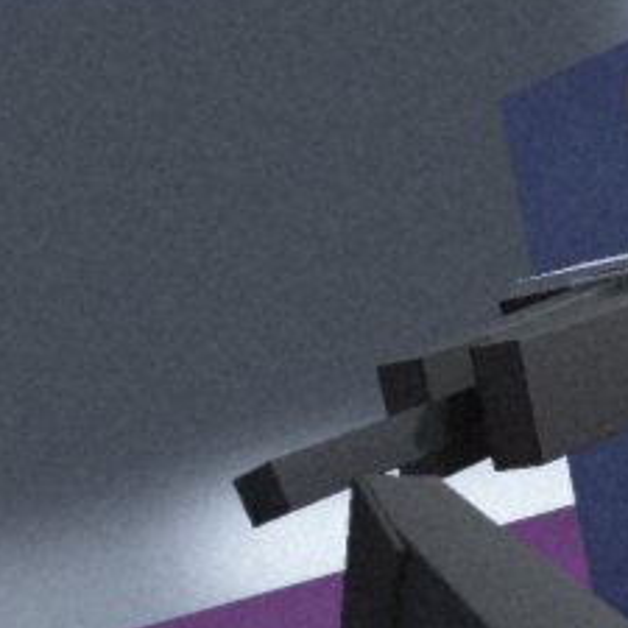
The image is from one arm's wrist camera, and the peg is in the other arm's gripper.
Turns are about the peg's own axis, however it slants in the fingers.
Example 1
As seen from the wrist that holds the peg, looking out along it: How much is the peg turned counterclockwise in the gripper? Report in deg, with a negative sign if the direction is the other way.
-15
